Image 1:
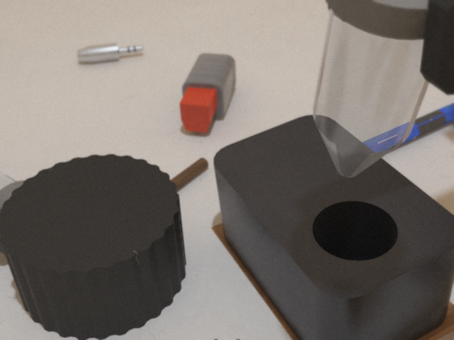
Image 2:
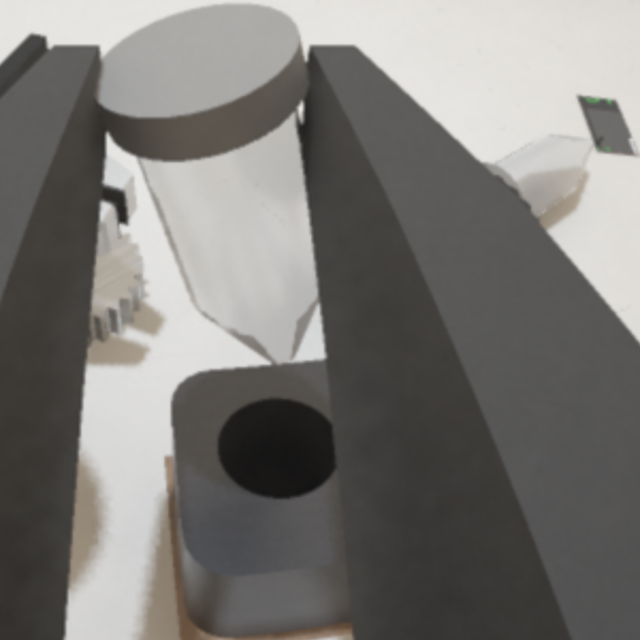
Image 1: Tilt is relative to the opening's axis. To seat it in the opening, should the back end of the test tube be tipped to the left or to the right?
left

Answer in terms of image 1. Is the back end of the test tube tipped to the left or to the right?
right

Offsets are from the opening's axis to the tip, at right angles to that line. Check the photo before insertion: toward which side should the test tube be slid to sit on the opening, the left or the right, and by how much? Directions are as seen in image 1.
The right, 2.4 mm

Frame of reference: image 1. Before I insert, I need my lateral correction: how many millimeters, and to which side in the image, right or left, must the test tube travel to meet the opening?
2.4 mm, right

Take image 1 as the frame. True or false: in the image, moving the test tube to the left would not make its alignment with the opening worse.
False

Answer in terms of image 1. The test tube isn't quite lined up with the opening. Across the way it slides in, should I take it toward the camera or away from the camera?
away

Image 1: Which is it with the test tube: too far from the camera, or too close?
Too close to the camera, 3.1 mm.

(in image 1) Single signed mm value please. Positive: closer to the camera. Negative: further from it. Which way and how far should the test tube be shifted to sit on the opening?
-3.1

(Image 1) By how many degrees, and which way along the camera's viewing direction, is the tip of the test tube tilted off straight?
12.3° away from the camera
